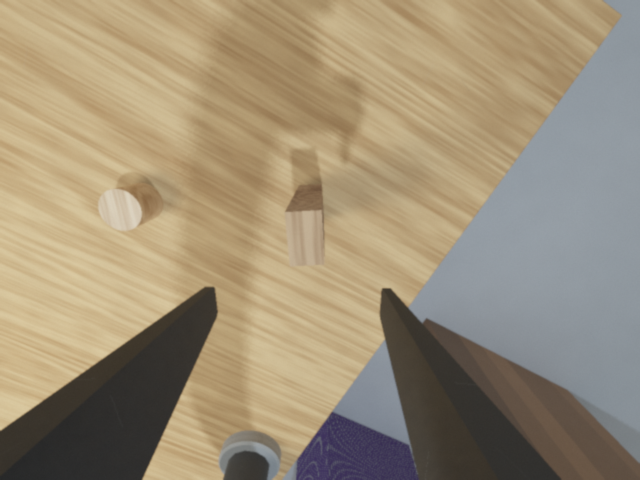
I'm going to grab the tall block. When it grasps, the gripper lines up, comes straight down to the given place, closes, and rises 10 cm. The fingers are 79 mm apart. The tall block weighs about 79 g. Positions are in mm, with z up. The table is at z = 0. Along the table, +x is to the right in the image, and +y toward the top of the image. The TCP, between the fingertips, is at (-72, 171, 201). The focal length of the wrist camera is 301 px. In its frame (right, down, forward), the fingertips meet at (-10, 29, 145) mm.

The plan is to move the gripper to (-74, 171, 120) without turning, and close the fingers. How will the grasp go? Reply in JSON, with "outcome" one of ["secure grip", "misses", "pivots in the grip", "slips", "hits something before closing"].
{"outcome": "secure grip"}

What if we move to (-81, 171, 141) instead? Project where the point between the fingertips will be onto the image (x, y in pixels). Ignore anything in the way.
(291, 255)

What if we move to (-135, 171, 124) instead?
(219, 246)

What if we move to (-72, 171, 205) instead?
(297, 304)

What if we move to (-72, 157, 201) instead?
(298, 325)

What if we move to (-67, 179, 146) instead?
(311, 247)

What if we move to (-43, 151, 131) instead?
(346, 276)

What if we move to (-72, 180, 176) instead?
(301, 263)

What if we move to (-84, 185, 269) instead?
(228, 388)
